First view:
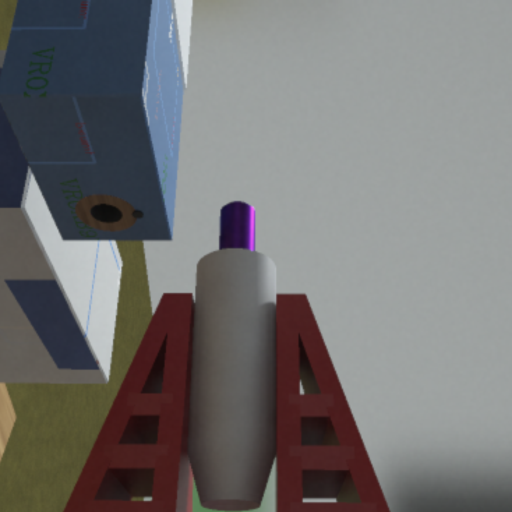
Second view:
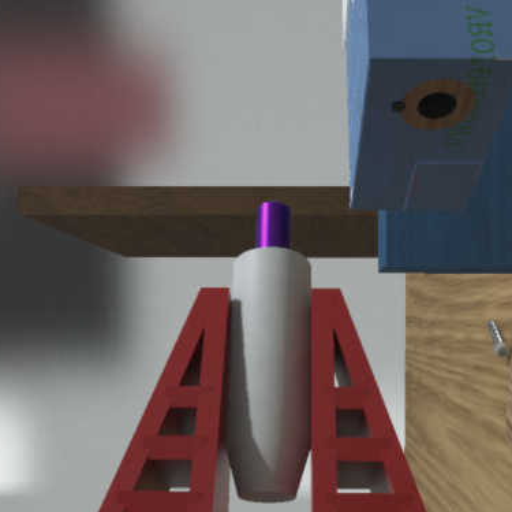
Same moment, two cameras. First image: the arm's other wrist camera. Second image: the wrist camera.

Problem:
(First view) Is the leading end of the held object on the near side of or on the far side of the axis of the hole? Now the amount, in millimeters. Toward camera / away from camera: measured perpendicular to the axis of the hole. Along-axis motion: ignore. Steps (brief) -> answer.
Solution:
The first view: tip at x=237, y=208, hole at x=106, y=213
The second view: tip at x=274, y=207, hole at x=436, y=105
Let g be the gap along the axis, d the offset away from the first view's camera, and s the offset to the right in the first view
s ≈ 21.7 mm
In the first view it looks -4.0 mm out along the axis: 0.82 g + 0.57 d - 0.06 s = -4.0
In the second view it looks 11.5 mm out along the axis: 0.77 g - 0.59 d - 0.25 s = 11.5
Solving: g = 8.7 mm, d = -17.3 mm
Final answer: near side, 17.3 mm

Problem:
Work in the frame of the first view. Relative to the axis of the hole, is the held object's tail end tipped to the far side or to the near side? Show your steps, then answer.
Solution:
If it were straight, the held object would be seen about 53° from end-on
It's seen about 55° from end-on
Its tail end leans 55 - 53 = 2° to the far side, so its tip points to the near side
Final answer: far side

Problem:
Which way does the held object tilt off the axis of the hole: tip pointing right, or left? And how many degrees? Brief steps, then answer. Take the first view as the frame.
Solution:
Tip at x=237, y=208
30 mm back along its center line: x=233, y=388
If it were straight, that would be at x=233, y=385
The difference has a component of 1.1 px right
At about 7.16 px/mm, that's 1.1 / 7.16 = 0.2 mm
Its tail end leans asin(0.2 / 30) = 0° that way
Final answer: 0°
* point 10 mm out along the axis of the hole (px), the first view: x=100, y=260
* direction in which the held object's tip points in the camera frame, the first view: [0.01, -0.91, 0.41]
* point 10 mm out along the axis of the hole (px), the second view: x=441, y=162
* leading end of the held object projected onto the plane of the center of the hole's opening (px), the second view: x=275, y=162
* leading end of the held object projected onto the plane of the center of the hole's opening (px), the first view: x=239, y=163
